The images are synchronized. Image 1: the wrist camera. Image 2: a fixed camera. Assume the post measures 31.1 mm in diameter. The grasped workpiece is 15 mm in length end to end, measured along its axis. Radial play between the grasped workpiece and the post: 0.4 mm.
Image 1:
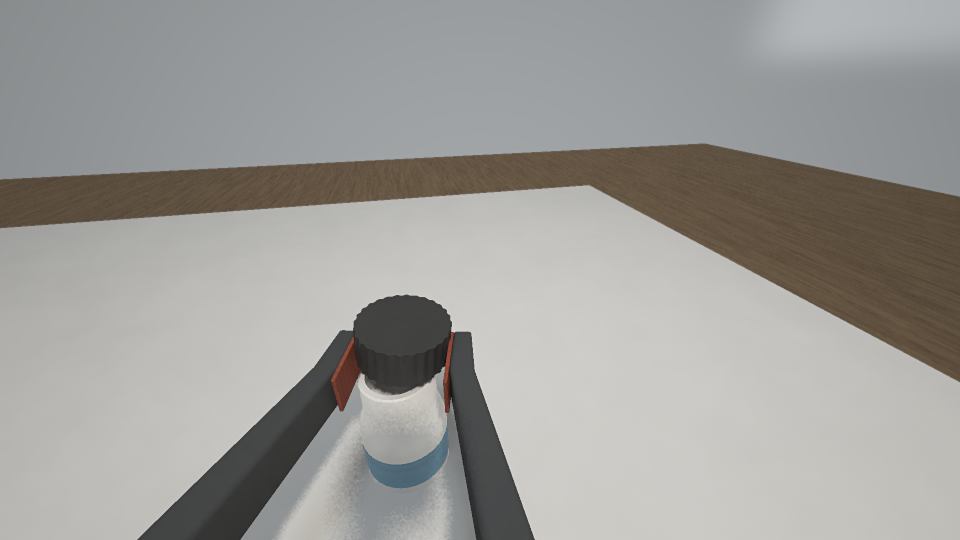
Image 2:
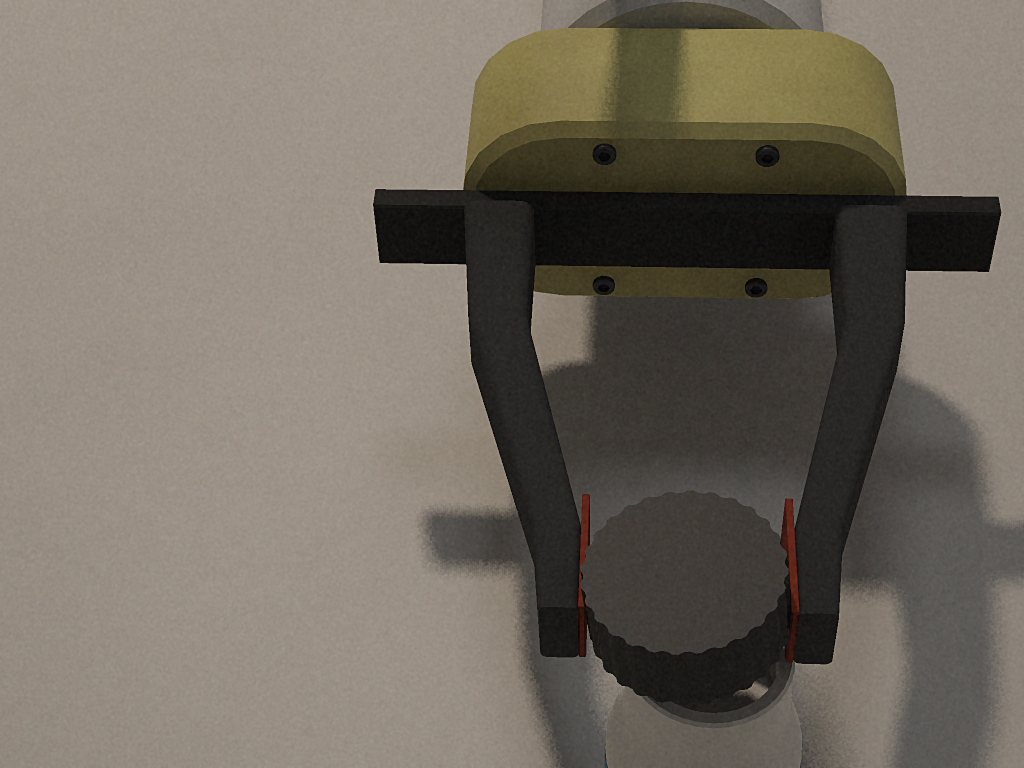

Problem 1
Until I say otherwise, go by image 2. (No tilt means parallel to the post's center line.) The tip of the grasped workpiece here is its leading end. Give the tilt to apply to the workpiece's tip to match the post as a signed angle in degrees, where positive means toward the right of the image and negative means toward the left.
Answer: -6°
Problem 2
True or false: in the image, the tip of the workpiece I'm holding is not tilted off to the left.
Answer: True
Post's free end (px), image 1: [396, 371]
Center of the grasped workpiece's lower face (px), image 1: [403, 351]
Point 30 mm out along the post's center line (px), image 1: [386, 310]
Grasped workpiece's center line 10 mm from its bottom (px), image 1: [403, 331]
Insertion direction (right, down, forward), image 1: [0.01, 0.88, 0.48]
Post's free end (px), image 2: [710, 653]
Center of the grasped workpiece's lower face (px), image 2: [689, 620]
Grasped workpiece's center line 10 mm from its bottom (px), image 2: [685, 586]
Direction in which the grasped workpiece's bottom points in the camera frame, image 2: [0.14, 0.69, 0.71]
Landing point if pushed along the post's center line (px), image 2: [687, 654]
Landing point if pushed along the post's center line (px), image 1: [406, 370]
